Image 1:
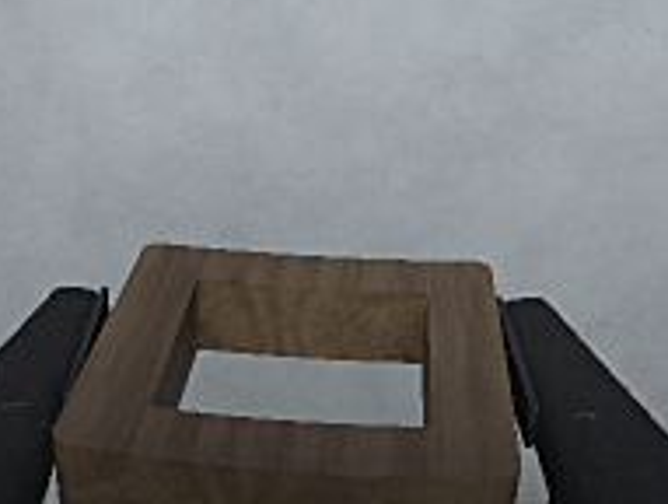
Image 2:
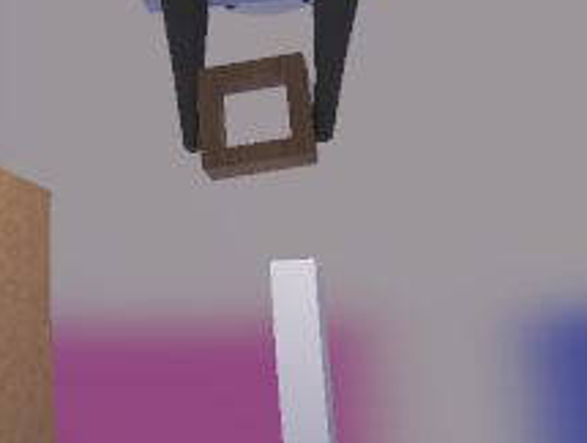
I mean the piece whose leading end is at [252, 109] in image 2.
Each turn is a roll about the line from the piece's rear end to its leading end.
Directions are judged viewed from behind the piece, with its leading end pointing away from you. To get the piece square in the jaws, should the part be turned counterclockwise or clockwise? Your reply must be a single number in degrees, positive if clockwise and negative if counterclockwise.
-5
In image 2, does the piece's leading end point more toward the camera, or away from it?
toward
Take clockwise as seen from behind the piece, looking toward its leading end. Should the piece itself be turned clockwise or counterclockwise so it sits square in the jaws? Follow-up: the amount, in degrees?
counterclockwise, 5°
